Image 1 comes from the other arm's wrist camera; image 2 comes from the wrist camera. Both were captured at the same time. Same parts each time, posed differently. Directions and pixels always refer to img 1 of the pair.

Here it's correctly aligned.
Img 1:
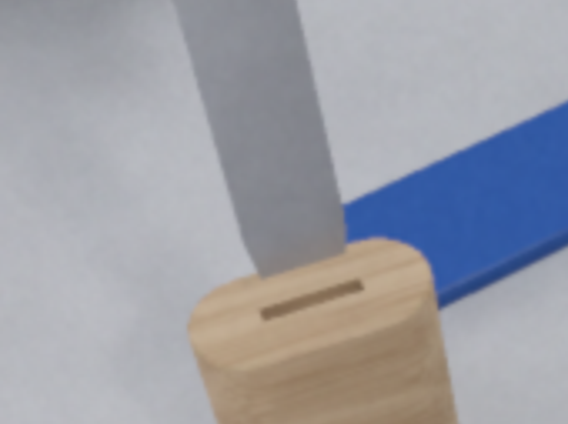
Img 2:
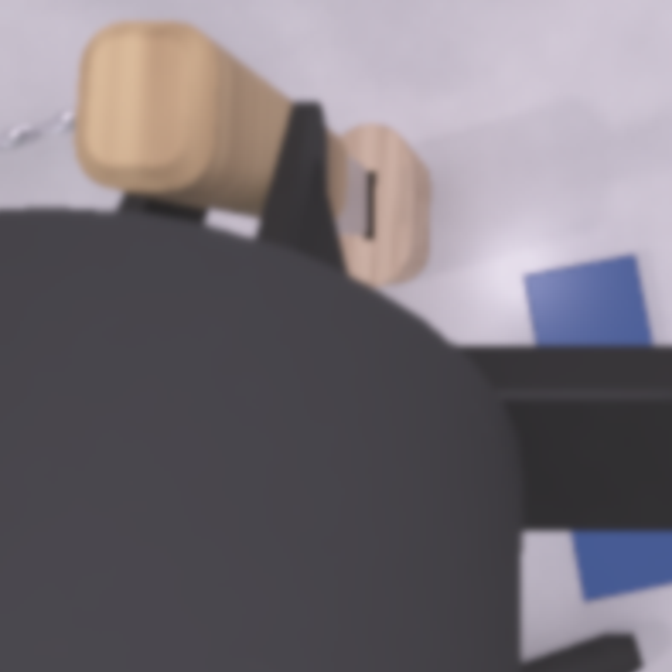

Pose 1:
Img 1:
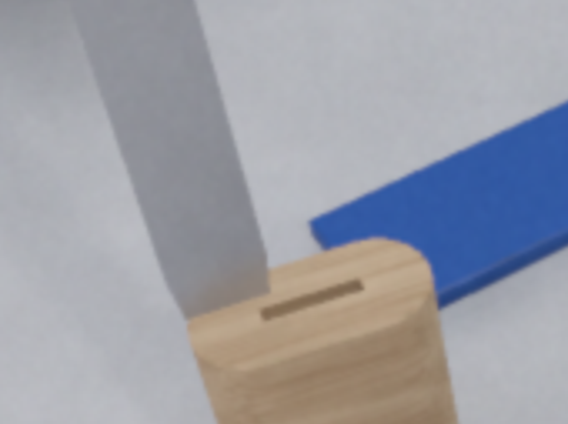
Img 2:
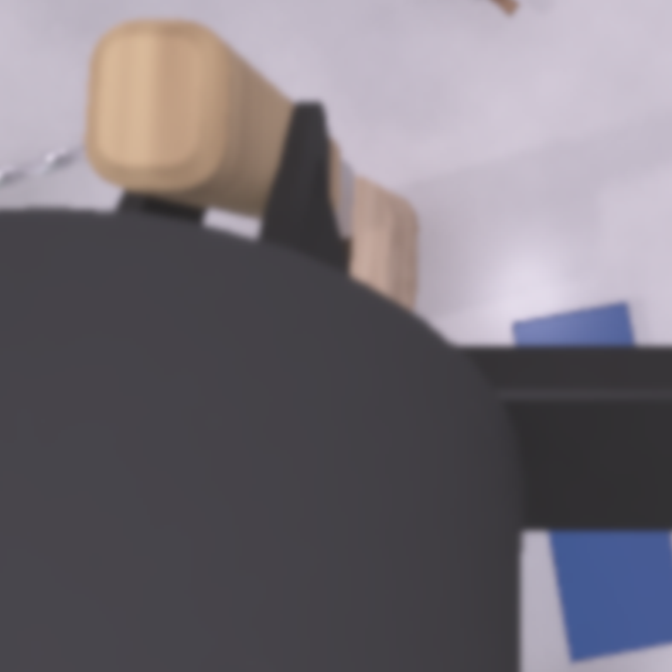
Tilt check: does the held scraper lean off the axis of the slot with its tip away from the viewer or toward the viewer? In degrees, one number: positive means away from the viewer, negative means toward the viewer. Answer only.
-3
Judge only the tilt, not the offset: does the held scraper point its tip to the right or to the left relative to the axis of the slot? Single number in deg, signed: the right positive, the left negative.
0

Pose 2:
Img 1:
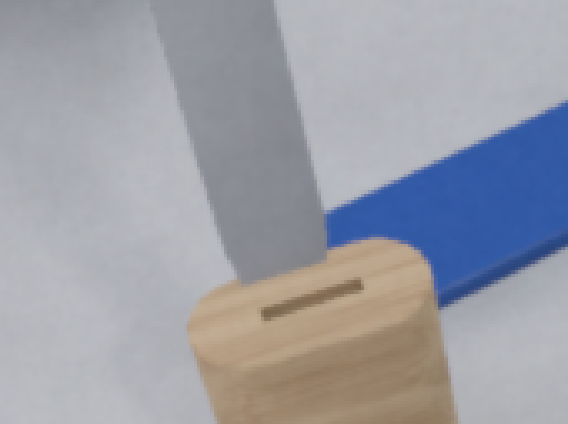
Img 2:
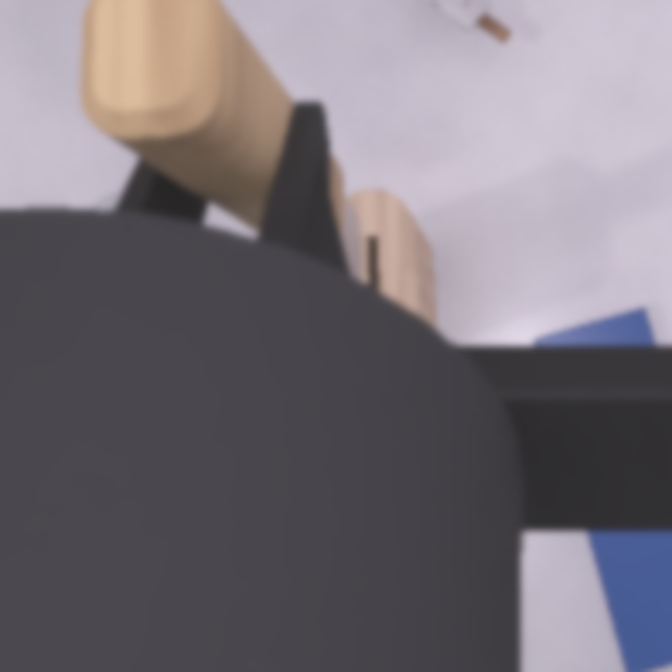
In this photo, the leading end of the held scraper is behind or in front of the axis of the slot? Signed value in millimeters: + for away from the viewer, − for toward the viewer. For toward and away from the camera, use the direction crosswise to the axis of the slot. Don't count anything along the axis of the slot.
-1.9
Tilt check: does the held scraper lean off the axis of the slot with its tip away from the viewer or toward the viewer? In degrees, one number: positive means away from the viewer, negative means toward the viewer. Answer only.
-1
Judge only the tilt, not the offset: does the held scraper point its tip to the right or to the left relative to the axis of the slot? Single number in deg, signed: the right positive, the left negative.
0
